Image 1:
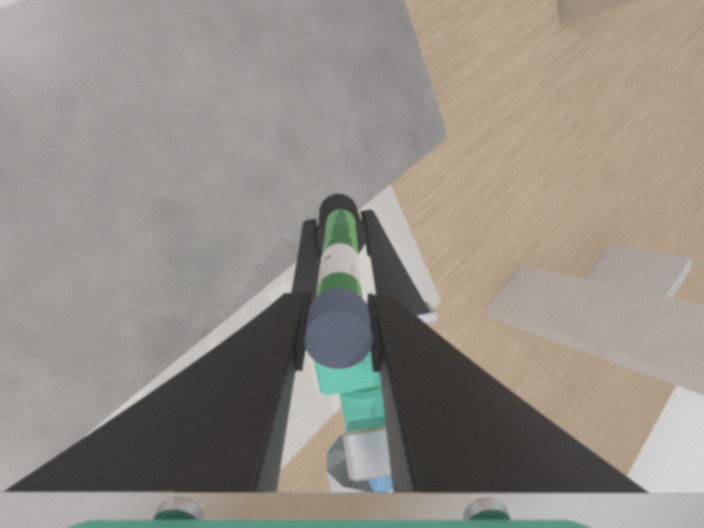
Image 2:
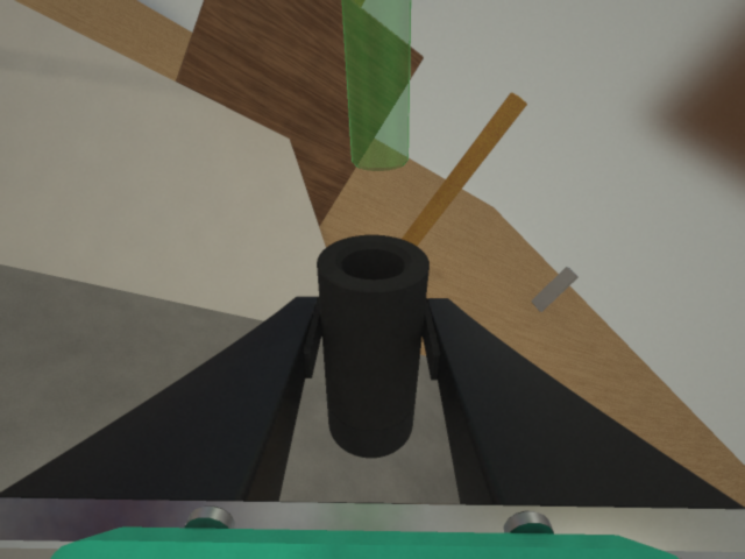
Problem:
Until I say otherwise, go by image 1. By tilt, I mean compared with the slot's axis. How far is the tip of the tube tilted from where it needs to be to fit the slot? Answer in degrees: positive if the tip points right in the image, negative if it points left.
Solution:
+3°
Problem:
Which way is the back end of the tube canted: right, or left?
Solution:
It's canted left.
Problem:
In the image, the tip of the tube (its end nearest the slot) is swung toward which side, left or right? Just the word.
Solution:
right
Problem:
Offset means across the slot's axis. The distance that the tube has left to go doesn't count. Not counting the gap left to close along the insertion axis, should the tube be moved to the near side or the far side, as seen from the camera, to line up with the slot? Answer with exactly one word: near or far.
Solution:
far
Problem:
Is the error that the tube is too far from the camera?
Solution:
No
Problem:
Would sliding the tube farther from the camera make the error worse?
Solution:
No
